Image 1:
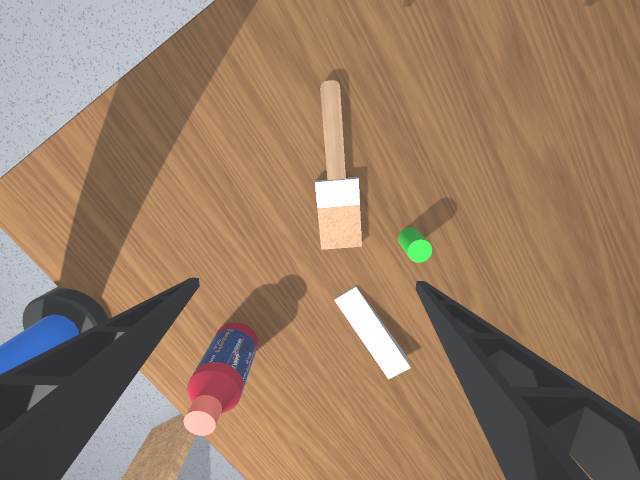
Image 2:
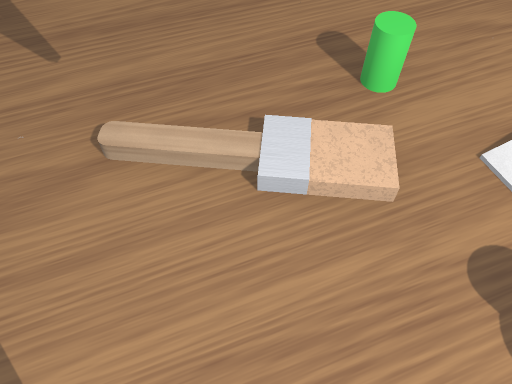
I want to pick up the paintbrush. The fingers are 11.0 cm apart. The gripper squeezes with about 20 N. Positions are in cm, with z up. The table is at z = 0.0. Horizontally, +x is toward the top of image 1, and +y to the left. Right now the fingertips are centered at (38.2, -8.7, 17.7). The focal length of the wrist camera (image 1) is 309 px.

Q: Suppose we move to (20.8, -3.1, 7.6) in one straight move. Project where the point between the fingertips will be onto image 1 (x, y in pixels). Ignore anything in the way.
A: (259, 395)

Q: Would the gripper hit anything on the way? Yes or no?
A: Yes

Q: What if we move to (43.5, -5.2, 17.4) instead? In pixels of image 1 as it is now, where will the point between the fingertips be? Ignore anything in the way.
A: (229, 176)

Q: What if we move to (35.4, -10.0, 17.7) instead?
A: (330, 332)

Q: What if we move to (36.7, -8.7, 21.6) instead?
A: (300, 361)

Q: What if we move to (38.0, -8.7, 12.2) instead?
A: (312, 250)

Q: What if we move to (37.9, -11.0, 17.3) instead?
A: (351, 286)

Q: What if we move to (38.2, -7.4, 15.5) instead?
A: (285, 266)

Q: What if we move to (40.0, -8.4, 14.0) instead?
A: (304, 229)

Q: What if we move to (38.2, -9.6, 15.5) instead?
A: (325, 266)
